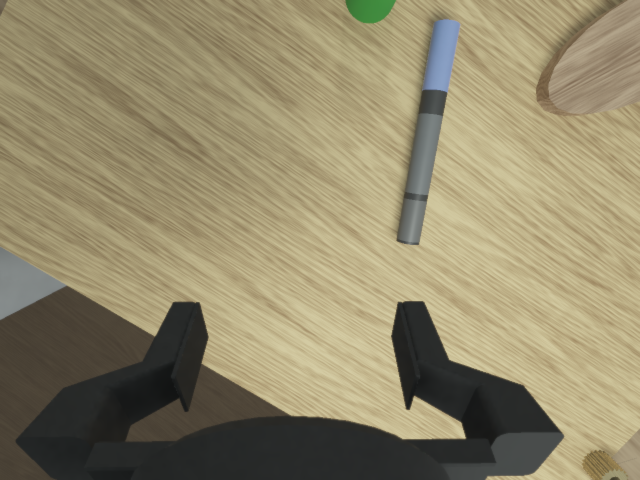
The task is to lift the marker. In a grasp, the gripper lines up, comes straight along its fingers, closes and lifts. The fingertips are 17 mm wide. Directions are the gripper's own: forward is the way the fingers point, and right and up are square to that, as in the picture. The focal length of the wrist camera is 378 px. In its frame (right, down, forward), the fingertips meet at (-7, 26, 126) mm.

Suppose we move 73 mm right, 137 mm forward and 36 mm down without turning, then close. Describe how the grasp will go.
It's held firmly, and lifts cleanly.

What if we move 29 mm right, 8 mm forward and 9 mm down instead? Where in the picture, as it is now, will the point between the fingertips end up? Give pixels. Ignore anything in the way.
(381, 319)

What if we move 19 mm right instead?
(358, 319)
